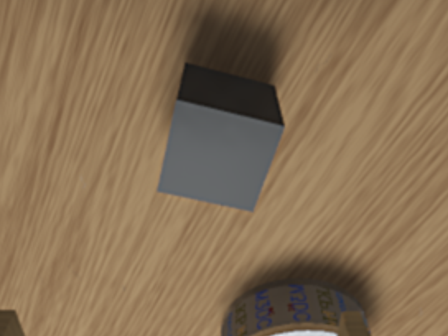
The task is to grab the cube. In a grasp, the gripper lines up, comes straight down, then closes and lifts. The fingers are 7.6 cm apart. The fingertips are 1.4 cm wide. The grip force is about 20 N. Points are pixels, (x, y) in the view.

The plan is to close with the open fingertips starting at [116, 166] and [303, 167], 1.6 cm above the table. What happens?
It's held firmly, and lifts cleanly.
